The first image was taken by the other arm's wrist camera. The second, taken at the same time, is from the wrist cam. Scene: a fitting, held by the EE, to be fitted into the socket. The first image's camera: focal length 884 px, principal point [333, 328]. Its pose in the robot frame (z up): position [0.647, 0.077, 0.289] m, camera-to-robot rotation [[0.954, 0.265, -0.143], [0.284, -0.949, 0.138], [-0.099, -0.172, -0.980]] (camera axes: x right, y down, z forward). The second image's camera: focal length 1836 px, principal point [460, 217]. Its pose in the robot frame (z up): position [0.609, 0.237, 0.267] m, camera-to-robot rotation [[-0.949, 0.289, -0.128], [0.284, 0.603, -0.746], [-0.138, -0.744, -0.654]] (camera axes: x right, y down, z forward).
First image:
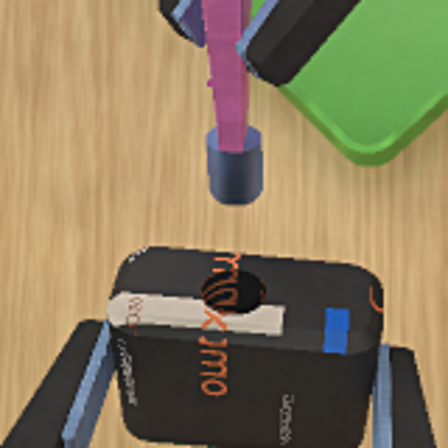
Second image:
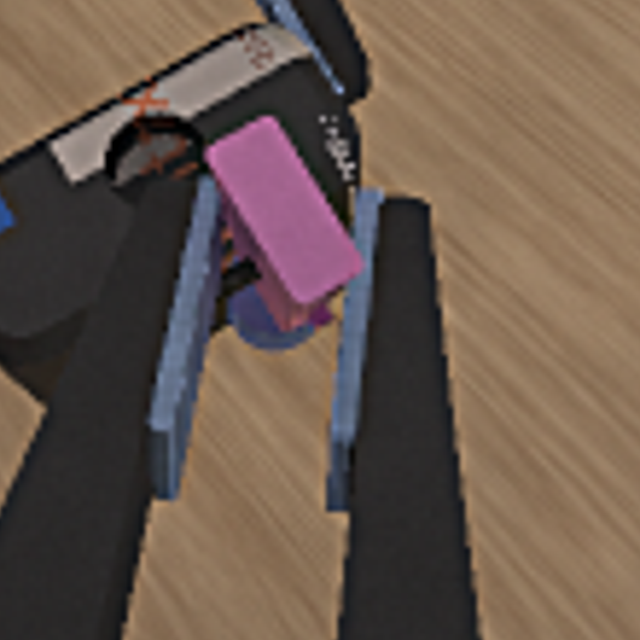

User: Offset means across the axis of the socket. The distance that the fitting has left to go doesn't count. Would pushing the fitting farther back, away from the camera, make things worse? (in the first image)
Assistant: Yes
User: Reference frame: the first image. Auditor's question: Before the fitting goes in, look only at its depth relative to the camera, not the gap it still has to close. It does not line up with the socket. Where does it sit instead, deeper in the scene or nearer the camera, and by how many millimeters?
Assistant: Deeper in the scene, 19 mm
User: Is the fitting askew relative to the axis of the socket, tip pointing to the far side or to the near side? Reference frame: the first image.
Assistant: near side
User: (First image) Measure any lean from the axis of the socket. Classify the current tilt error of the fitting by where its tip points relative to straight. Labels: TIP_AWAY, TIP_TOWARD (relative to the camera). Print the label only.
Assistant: TIP_TOWARD
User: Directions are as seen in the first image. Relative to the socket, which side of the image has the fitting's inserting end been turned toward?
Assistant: Right
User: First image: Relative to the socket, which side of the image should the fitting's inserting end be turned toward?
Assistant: Left
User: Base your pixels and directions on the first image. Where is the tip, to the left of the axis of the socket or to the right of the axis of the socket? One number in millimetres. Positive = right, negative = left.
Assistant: 0
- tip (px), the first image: [236, 192]
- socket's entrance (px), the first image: [233, 291]
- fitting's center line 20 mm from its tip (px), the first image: [231, 78]
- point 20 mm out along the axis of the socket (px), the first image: [233, 185]
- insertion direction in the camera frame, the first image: [-0.08, 0.68, 0.73]
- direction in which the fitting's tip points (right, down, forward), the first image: [-0.04, 0.73, 0.68]
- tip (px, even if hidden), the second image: [274, 306]
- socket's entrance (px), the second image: [157, 161]
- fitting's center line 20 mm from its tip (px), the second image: [279, 259]
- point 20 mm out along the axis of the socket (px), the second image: [130, 90]
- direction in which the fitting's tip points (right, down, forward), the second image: [-0.12, 0.24, 0.96]
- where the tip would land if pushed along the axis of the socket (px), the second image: [276, 315]
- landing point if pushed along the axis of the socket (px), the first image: [236, 211]
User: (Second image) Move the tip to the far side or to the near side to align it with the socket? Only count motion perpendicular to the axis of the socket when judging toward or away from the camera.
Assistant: far side
